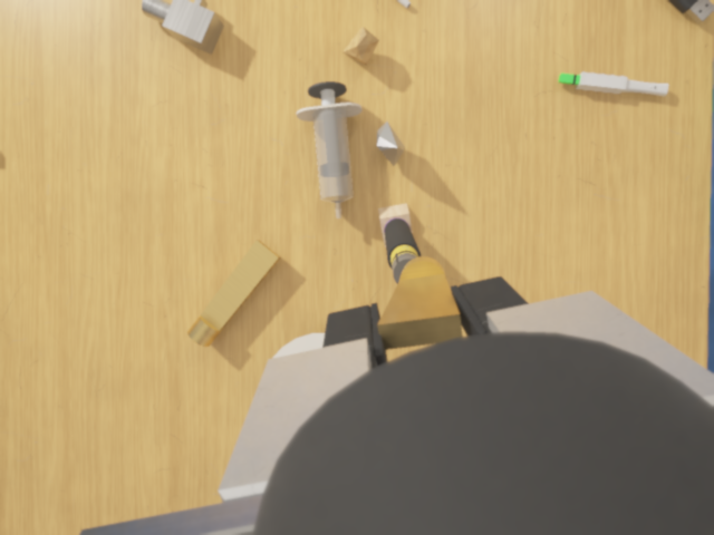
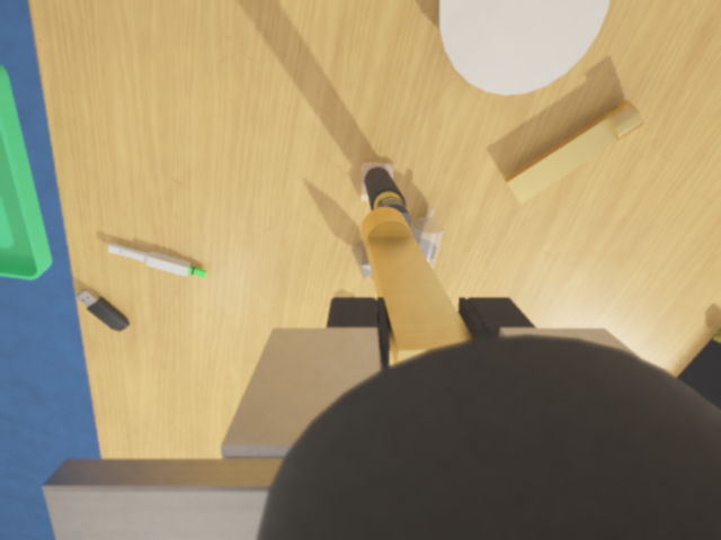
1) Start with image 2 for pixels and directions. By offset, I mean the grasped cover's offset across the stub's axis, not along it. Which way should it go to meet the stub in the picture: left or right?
Right
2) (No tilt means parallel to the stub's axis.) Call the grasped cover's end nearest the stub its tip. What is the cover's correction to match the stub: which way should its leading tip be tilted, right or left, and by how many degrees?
Right, 5 degrees
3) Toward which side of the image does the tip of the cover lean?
Left
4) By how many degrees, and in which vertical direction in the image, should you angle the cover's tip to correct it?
8° down
